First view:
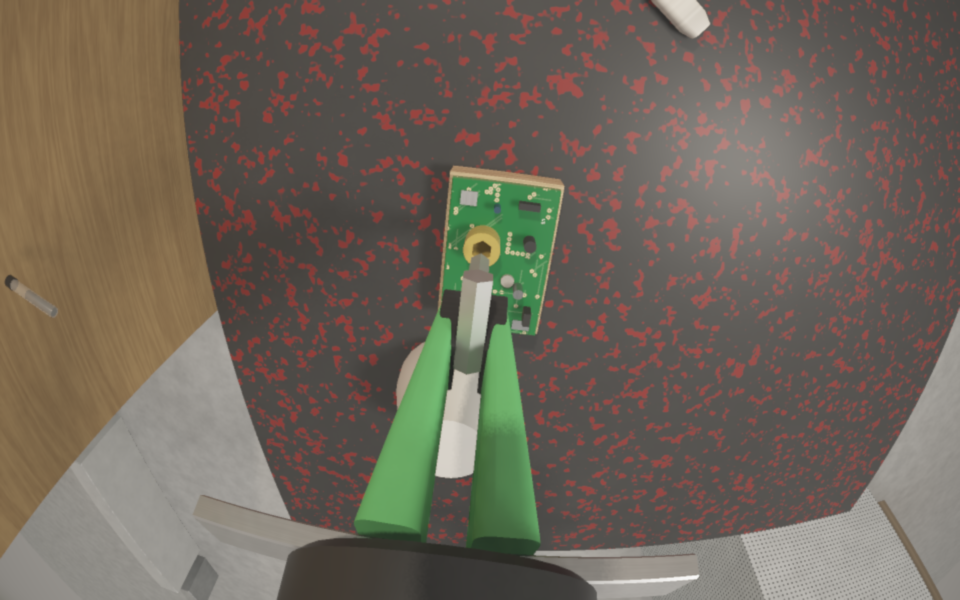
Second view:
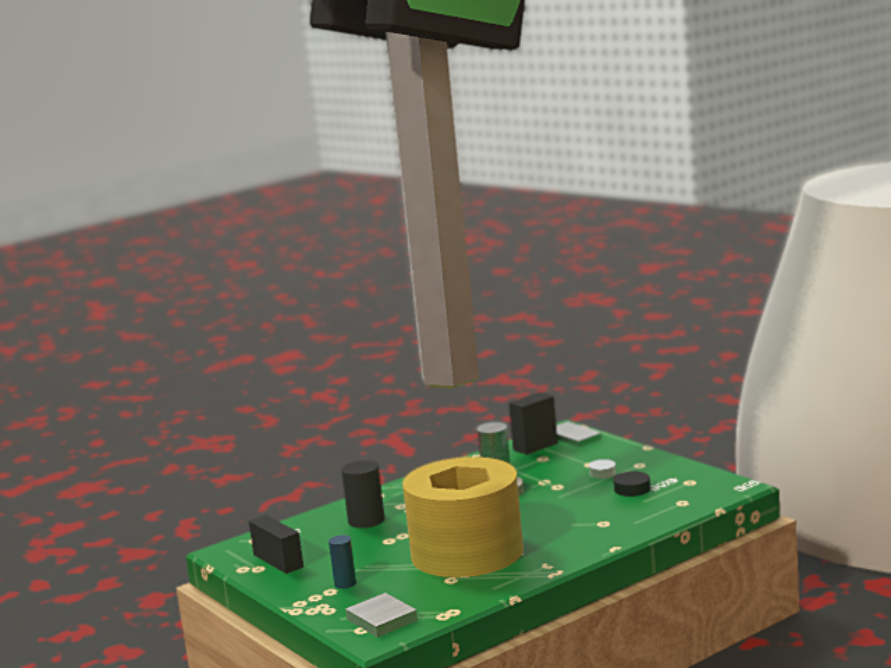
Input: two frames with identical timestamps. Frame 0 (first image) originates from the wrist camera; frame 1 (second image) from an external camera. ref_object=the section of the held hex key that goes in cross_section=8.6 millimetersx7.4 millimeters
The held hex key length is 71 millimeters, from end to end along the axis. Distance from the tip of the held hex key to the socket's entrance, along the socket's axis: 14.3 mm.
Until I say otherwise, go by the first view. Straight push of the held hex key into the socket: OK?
Yes. It's lined up and straight, so push it straight in.
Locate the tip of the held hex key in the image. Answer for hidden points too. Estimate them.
(479, 262)
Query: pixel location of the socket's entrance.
(481, 250)
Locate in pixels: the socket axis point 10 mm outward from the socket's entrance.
(480, 258)
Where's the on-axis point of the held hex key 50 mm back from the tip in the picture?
(472, 323)
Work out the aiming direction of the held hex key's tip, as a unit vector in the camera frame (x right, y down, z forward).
[0.05, -0.45, 0.89]
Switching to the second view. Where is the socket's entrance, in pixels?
(459, 477)
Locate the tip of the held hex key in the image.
(450, 380)
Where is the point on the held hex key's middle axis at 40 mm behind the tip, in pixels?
(420, 86)
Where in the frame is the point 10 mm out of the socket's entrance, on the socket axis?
(452, 410)
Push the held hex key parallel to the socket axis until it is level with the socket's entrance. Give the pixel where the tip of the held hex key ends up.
(460, 478)
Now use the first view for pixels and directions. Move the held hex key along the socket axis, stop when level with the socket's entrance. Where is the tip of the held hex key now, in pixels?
(481, 250)
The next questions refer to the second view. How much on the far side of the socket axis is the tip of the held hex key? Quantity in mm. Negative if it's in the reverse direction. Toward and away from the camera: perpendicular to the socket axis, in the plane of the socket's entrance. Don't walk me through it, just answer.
-0.1
